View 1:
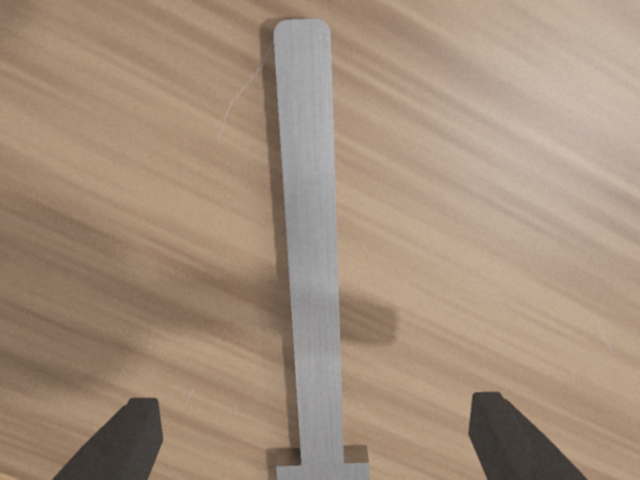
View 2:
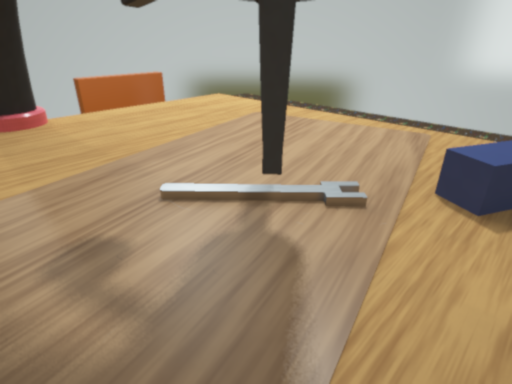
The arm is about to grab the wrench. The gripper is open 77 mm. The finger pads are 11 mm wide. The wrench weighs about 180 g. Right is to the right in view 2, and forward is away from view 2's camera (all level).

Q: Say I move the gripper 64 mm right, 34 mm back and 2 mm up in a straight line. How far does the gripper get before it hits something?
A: All the way
